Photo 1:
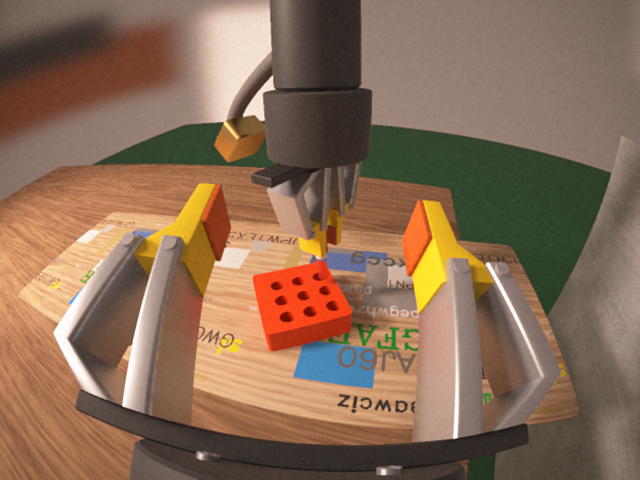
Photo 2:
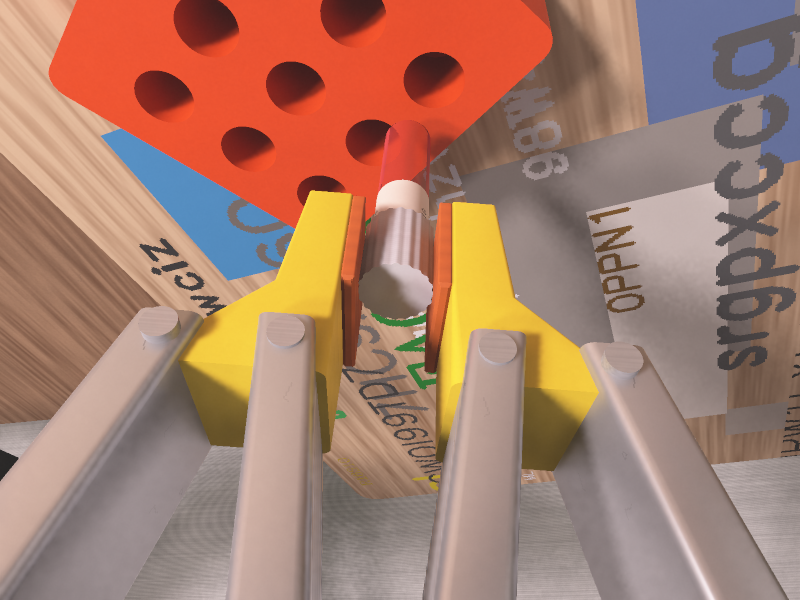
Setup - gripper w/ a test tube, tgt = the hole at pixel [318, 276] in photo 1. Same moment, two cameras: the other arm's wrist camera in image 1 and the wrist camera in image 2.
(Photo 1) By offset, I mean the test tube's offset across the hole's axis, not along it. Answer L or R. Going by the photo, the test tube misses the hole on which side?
R

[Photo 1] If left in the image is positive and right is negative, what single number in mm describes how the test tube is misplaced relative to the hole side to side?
-4.9 mm

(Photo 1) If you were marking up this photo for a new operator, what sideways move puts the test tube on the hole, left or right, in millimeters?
Left, 4.9 mm

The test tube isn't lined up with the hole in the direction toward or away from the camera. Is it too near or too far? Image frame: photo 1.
Too near

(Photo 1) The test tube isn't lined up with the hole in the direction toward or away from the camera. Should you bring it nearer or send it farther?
Farther

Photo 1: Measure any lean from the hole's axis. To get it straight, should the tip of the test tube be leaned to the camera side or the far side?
Lean it 4° to the far side.

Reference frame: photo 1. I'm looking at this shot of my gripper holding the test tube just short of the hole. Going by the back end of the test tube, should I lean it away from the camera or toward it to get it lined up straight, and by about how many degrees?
Toward the camera, 4°

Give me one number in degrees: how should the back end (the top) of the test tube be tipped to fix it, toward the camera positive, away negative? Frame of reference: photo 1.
+4°

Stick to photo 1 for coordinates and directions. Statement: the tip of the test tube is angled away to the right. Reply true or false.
true

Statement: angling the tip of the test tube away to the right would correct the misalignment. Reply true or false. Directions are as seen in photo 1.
false
